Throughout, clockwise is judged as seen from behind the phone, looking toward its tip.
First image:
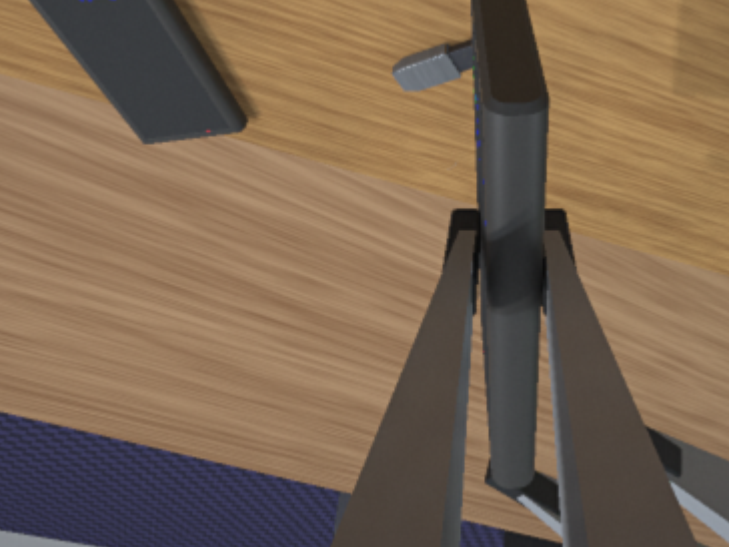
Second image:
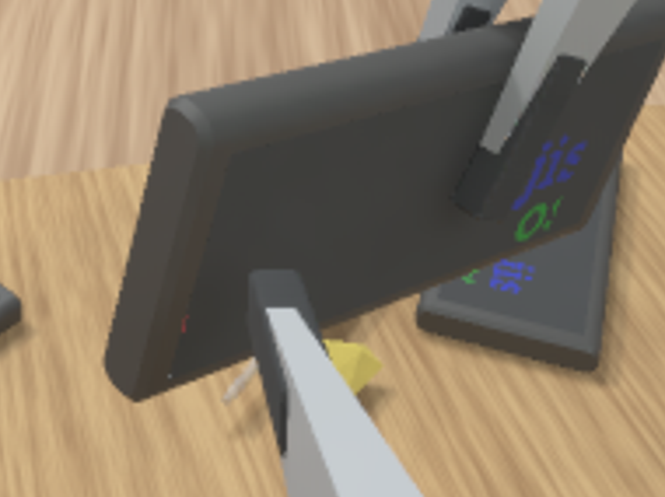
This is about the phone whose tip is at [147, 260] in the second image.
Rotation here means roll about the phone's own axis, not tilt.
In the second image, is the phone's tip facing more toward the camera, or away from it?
Toward
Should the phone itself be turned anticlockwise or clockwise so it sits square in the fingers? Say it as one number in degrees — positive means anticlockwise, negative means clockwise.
-5
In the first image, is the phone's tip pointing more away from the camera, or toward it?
Away
